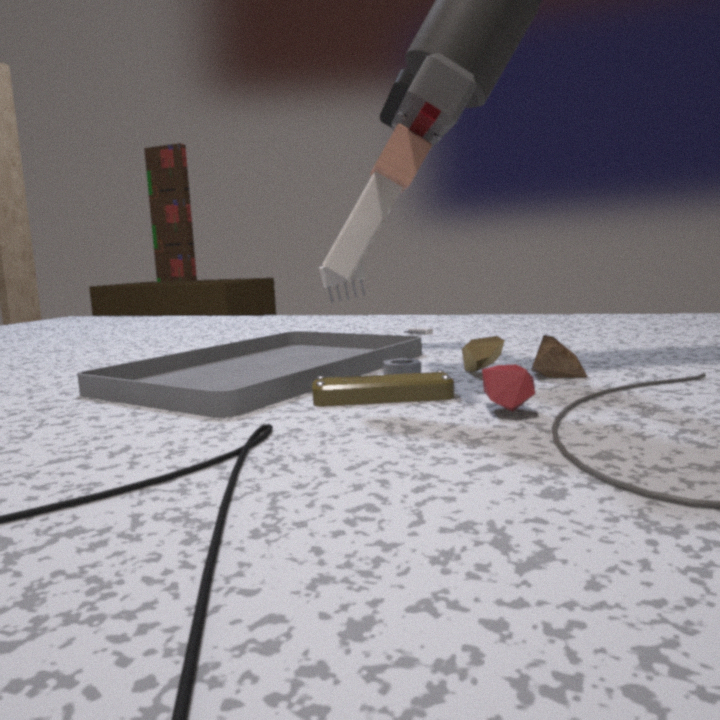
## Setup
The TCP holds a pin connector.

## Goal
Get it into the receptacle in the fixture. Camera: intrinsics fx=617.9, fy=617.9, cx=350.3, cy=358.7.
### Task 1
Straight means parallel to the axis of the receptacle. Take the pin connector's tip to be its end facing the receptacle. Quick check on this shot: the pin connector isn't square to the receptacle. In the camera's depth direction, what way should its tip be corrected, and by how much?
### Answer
Toward the camera, 5°
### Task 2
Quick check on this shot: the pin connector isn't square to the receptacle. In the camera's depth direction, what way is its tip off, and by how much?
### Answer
Away from the camera, 5°
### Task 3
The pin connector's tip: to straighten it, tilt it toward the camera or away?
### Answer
Toward, by 5°.
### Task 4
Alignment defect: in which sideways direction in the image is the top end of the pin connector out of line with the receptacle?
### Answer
Left
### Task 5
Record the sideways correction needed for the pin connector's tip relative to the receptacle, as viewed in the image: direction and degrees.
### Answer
Left, 10°
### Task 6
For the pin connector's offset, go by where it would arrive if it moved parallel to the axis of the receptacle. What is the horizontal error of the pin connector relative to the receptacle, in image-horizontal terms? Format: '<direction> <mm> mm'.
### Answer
left 6 mm
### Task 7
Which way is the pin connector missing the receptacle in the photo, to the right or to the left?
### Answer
It's missing it to the left.
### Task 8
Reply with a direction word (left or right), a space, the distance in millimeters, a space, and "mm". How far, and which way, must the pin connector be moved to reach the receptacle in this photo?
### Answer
right 6 mm
